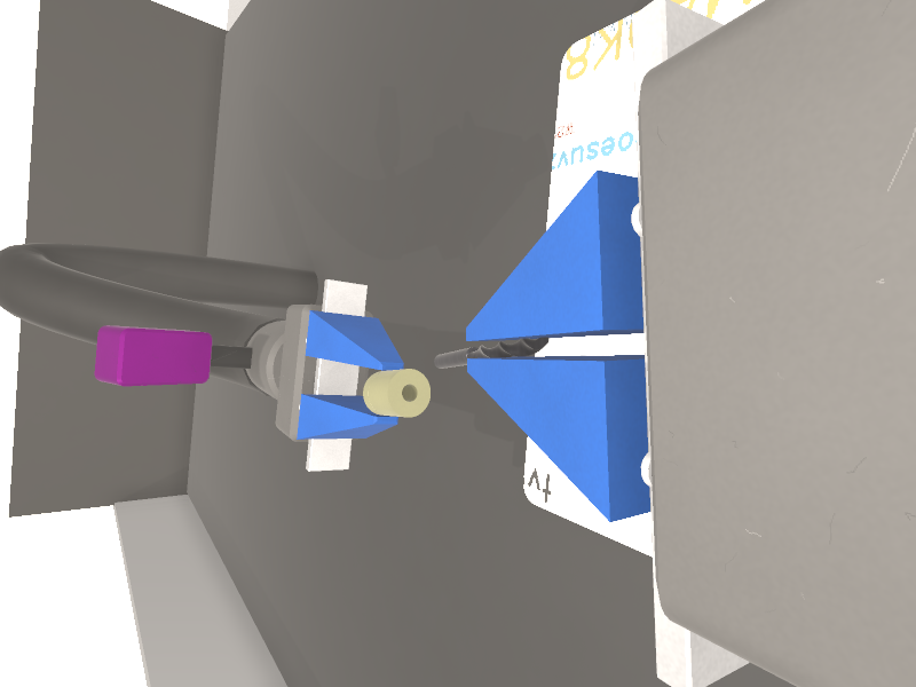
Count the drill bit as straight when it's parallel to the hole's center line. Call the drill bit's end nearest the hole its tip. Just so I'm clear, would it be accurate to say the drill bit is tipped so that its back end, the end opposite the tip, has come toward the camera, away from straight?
Yes
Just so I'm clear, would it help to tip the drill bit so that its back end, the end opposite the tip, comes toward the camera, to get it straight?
No
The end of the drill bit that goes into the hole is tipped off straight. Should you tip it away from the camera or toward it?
toward
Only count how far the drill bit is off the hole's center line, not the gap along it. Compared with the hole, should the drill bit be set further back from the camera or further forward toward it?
Further back
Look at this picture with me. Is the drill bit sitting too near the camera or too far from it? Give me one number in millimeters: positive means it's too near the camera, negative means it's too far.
+2.3 mm
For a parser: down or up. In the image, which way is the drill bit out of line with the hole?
up
